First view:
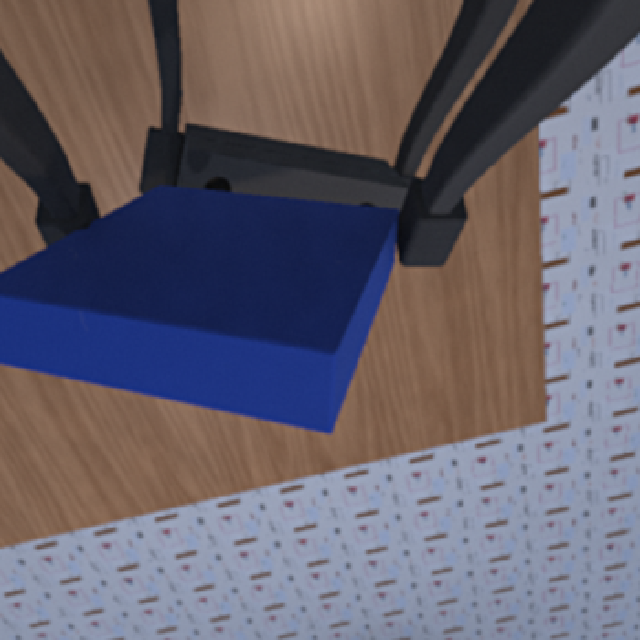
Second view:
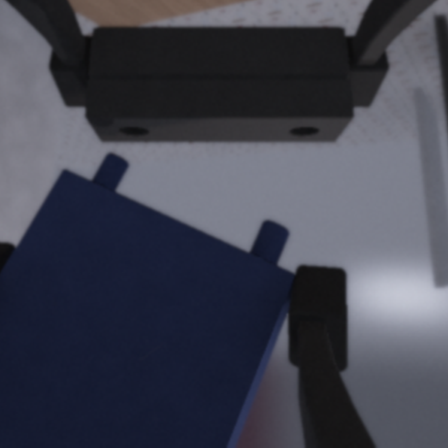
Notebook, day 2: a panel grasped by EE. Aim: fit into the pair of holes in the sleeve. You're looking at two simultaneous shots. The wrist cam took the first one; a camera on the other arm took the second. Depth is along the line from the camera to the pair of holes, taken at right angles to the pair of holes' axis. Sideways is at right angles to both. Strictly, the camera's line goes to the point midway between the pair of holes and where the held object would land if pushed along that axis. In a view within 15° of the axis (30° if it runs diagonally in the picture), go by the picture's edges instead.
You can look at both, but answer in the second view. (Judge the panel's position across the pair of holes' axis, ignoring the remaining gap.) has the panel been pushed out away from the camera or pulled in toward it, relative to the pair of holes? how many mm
pulled in toward the camera, 2.5 mm
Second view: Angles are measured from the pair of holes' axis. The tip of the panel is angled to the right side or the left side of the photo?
It is angled to the right side.
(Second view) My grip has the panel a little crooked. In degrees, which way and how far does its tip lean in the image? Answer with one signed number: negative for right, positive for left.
-26°
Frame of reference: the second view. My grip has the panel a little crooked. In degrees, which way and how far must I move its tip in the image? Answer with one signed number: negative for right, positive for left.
26°
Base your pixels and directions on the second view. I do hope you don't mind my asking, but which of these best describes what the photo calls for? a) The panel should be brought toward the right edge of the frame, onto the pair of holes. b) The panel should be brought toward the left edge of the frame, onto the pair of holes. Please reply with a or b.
a
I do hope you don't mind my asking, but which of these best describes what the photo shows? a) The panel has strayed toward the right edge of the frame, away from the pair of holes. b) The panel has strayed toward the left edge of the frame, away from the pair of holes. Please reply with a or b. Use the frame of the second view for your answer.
b
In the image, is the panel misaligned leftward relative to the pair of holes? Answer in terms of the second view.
Yes
